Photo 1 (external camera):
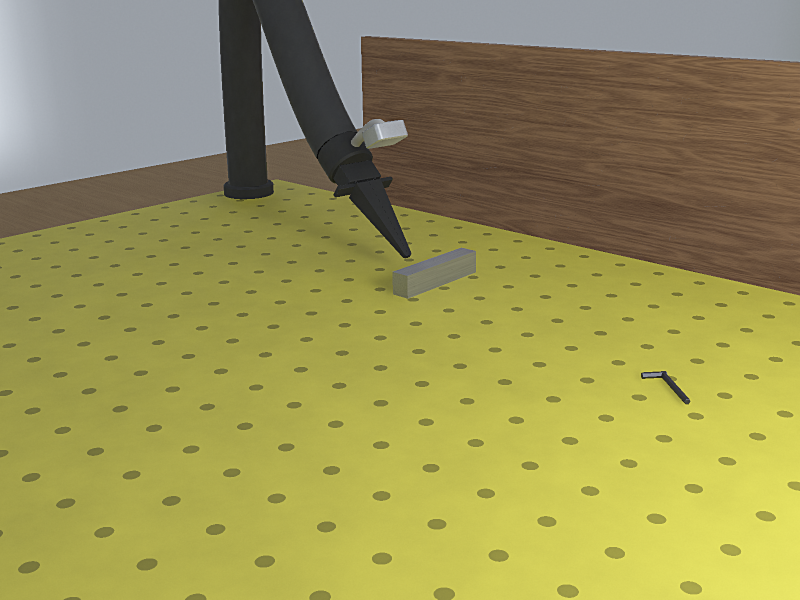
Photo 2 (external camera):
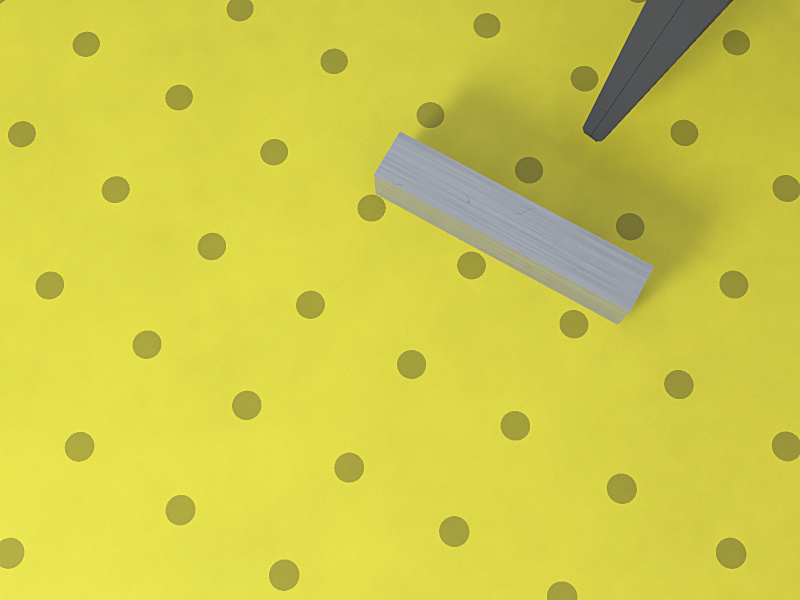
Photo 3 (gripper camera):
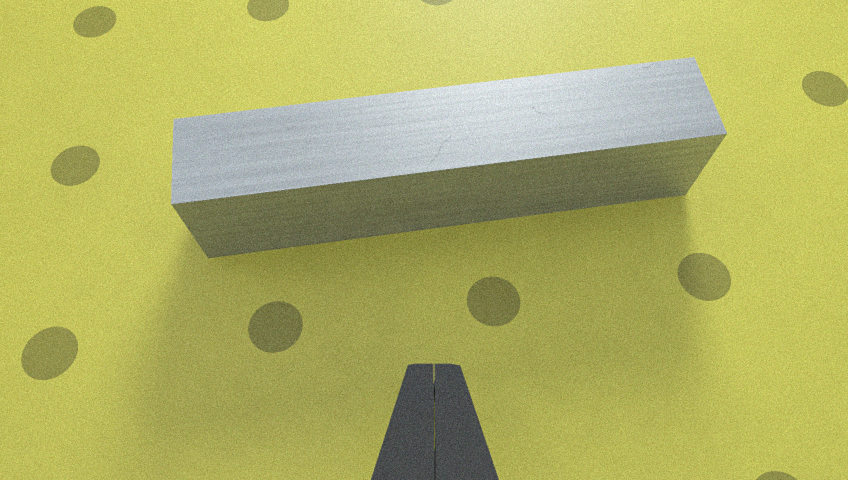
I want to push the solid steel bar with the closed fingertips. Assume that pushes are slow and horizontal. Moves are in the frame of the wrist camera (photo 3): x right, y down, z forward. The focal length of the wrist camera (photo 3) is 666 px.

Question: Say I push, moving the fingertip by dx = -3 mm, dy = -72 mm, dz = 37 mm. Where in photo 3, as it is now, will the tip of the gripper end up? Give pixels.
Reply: (422, 87)

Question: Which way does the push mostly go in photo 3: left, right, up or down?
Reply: up

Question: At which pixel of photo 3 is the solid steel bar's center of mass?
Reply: (446, 159)

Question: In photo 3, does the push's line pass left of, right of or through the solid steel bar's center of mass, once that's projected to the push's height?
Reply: Left of it

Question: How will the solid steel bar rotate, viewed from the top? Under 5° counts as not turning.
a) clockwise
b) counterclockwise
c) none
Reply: a
